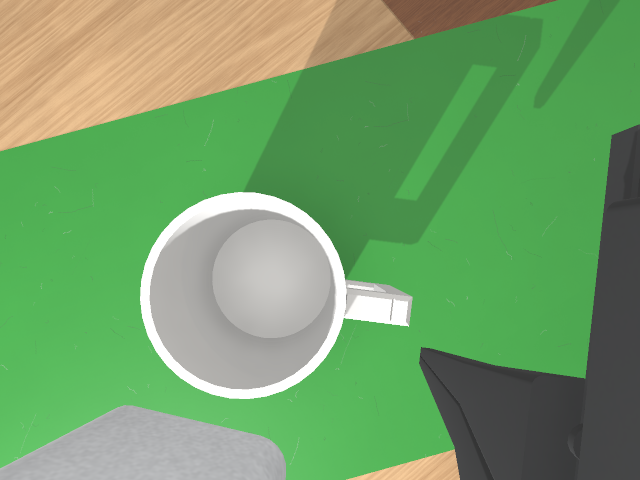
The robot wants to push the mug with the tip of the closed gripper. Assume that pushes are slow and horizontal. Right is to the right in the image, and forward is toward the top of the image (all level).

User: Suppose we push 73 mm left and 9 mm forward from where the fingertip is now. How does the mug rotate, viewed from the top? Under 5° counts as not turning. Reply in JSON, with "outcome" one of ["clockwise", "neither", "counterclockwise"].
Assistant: {"outcome": "clockwise"}
